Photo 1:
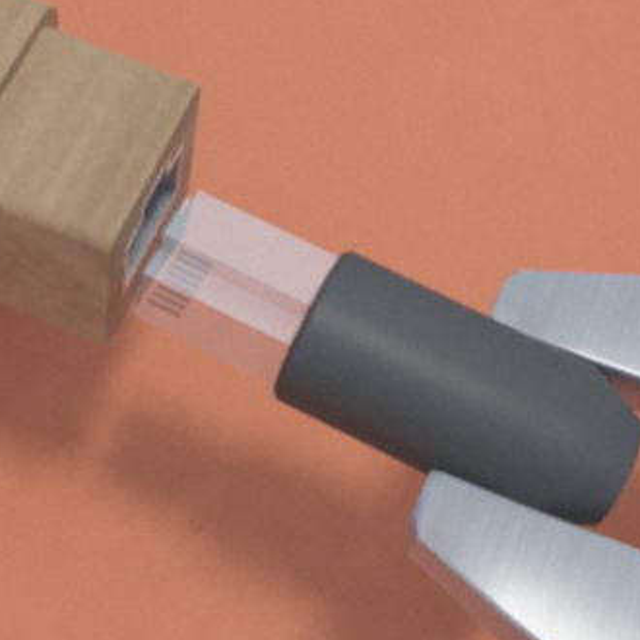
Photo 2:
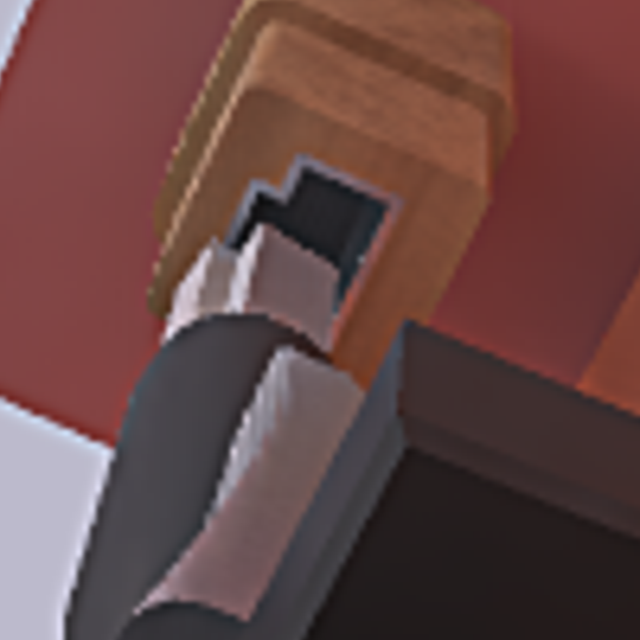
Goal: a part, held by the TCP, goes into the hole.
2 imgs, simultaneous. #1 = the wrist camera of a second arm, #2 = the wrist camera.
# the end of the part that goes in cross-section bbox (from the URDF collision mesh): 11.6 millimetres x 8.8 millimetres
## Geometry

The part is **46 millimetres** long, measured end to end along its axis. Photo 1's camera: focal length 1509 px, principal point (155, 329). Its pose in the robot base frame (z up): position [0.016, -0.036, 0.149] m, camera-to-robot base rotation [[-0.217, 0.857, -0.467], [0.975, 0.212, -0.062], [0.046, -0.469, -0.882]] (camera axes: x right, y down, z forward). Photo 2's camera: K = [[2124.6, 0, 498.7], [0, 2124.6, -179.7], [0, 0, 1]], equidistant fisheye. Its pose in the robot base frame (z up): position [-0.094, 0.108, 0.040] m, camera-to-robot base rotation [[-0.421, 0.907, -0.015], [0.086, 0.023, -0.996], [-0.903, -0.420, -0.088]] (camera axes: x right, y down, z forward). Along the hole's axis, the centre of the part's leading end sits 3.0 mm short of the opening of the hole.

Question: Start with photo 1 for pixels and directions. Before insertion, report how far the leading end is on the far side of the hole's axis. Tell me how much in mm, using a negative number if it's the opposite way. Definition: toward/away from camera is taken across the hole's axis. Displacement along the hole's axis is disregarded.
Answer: -4.1
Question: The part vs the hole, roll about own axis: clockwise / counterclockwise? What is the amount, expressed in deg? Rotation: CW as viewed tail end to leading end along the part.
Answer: clockwise, 9 deg
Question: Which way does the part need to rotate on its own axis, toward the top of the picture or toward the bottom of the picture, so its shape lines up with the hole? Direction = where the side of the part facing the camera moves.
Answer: down
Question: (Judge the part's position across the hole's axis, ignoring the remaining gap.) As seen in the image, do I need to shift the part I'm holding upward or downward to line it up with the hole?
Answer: upward
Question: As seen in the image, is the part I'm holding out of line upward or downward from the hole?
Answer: downward
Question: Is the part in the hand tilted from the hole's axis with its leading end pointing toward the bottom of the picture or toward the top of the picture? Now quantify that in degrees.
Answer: up, 4 deg
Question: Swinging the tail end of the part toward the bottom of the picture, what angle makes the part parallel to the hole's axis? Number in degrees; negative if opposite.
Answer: -4
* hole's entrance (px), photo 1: (152, 219)
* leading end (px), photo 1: (164, 251)
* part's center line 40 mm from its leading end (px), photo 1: (558, 444)
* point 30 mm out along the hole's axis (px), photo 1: (444, 337)
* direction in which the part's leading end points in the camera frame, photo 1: [-0.88, -0.44, 0.16]
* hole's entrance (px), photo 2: (314, 252)
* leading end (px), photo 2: (259, 301)
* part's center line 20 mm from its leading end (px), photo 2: (228, 446)
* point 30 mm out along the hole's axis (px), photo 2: (275, 444)
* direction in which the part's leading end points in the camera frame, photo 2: [0.00, -0.27, 0.96]
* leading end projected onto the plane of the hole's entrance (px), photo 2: (264, 284)
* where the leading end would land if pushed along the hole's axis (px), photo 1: (135, 239)
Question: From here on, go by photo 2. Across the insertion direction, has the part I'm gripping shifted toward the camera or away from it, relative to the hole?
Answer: It has shifted away from the camera.
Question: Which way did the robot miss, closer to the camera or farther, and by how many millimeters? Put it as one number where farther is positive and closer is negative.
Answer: +3.6 mm
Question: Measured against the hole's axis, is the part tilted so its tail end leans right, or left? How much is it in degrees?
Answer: right, 1 deg
